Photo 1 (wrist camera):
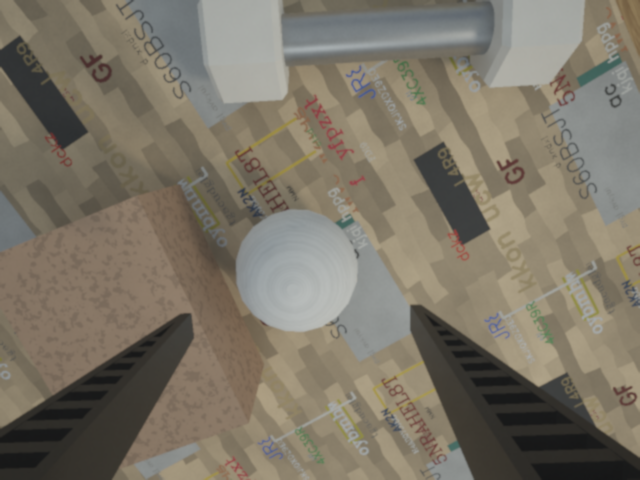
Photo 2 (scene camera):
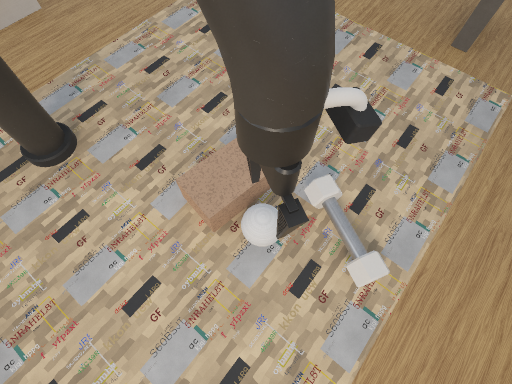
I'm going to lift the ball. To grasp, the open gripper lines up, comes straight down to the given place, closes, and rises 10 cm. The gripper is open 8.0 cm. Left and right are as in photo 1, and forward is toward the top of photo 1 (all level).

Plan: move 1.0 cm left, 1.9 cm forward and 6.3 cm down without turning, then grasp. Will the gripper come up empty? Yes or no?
Yes
